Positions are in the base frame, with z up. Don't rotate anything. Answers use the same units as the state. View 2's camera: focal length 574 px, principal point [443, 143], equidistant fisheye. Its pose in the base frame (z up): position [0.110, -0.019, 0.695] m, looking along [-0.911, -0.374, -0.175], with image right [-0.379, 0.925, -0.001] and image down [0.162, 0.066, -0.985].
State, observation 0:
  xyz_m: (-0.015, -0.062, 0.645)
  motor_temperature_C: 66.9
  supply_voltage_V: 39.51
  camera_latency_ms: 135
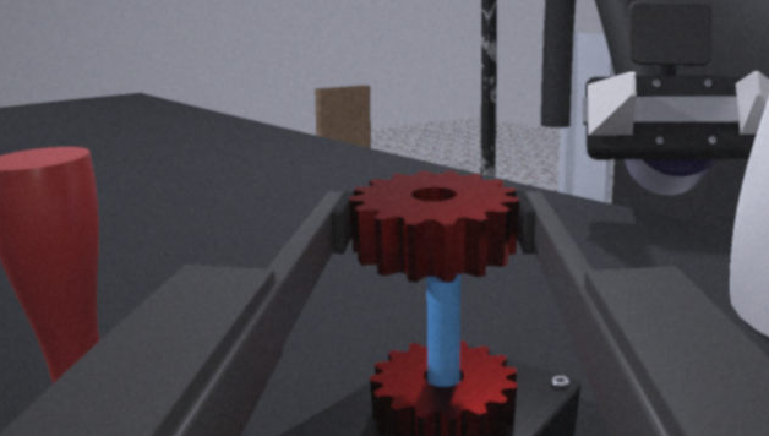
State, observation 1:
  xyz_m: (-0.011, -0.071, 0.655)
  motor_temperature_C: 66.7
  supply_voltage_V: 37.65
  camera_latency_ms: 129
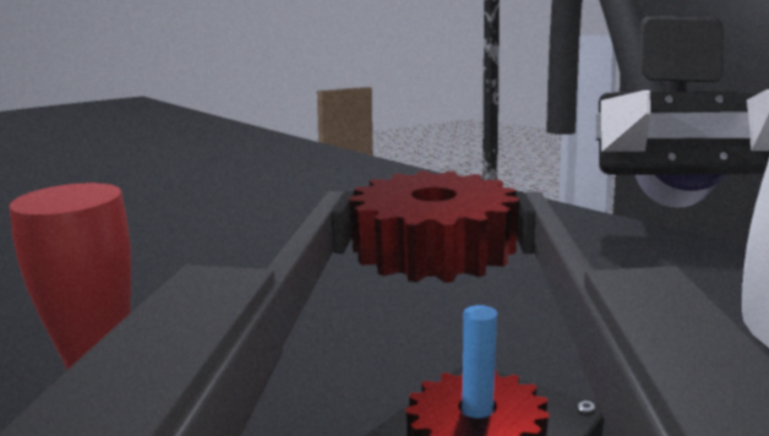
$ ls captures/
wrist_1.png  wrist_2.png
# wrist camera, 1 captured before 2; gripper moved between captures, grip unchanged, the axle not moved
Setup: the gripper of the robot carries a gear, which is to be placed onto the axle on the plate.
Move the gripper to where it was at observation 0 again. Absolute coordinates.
(-0.015, -0.062, 0.645)
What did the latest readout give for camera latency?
129 ms
